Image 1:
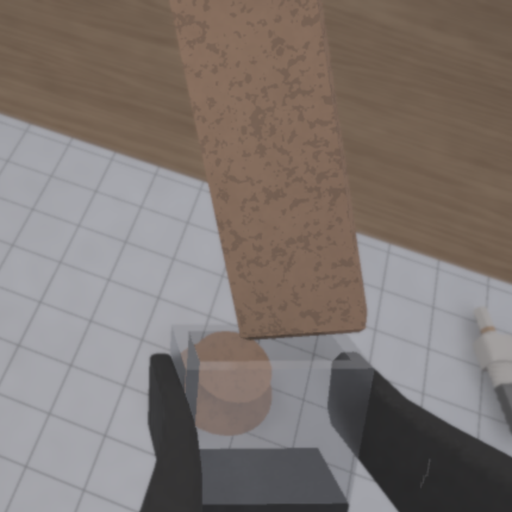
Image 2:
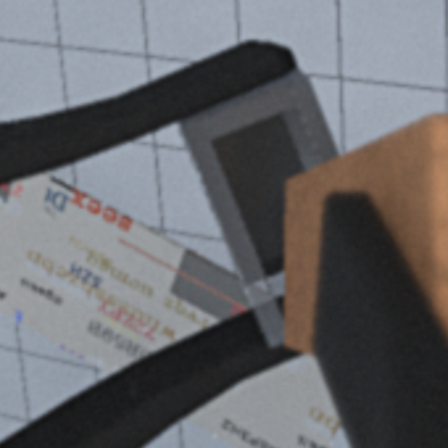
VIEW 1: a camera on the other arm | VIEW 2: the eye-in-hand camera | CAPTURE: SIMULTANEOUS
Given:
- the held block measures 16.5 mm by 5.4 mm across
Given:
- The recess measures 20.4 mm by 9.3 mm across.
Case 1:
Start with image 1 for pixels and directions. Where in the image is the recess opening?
[266, 345]

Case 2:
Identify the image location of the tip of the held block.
[304, 331]

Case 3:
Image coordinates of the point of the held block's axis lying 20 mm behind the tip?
[279, 193]

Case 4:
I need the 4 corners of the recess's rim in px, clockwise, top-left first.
[189, 331], [327, 329], [351, 360], [200, 361]

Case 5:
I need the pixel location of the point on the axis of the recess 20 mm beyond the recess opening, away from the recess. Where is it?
[282, 207]

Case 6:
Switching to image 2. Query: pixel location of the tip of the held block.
[311, 263]

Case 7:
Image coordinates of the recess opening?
[289, 213]

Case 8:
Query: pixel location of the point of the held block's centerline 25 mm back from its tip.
[352, 262]

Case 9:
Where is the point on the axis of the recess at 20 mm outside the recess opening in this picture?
[324, 265]

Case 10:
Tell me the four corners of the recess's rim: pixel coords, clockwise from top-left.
[209, 140], [296, 105], [368, 287], [283, 320]

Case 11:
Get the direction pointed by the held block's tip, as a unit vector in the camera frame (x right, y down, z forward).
[0.08, 0.13, 0.99]

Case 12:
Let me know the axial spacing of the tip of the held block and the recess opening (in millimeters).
2.1

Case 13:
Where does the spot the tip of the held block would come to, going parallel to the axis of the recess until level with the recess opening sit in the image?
[307, 258]

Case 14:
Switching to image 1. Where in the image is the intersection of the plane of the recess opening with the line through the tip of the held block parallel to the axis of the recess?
[302, 344]

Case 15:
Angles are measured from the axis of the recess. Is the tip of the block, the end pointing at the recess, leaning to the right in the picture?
Yes

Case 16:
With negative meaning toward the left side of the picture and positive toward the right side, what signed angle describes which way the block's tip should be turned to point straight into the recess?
-15°

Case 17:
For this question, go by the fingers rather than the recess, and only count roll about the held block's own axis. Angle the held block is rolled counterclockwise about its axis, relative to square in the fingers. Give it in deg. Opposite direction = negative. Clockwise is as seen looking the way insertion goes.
-1

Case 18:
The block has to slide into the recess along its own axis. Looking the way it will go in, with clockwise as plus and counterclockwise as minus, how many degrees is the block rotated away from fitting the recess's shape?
+24°

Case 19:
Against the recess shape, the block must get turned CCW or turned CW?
CCW

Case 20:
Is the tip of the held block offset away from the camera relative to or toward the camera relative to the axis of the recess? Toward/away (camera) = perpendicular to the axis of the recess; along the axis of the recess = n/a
Away

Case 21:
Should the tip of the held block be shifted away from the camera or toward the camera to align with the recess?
Toward

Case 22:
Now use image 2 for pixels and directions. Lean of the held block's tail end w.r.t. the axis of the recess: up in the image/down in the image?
Up

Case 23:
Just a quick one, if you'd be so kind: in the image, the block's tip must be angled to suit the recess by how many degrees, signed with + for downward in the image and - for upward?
-15°
